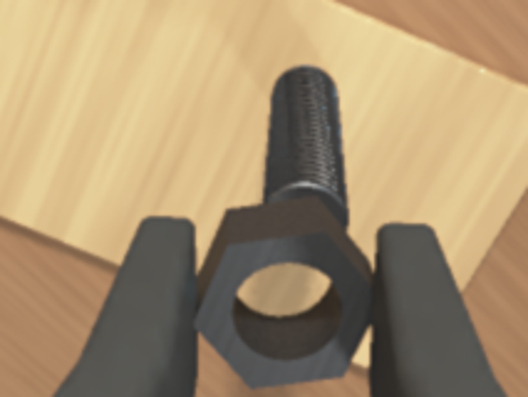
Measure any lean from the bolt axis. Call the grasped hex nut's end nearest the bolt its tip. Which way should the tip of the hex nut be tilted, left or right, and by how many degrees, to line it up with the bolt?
Right, 5 degrees

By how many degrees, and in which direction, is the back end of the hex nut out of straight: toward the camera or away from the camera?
3°, toward the camera

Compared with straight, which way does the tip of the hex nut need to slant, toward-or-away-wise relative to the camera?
Toward the camera

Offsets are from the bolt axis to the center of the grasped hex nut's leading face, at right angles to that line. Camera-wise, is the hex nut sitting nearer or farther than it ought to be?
farther

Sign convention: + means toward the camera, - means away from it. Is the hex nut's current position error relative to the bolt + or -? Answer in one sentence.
The error is -.

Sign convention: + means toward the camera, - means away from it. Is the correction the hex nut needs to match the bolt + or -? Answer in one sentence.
The correction is +.

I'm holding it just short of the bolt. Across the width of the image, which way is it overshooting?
To the left.
